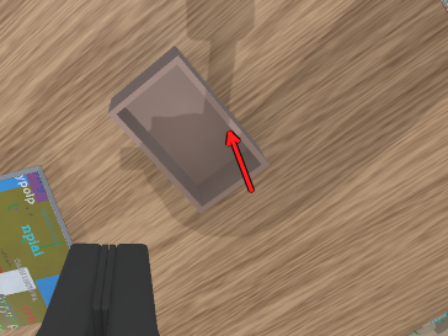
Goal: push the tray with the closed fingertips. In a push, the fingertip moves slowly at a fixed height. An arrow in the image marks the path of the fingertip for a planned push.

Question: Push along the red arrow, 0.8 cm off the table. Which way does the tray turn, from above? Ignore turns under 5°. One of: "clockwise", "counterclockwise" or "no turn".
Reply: counterclockwise
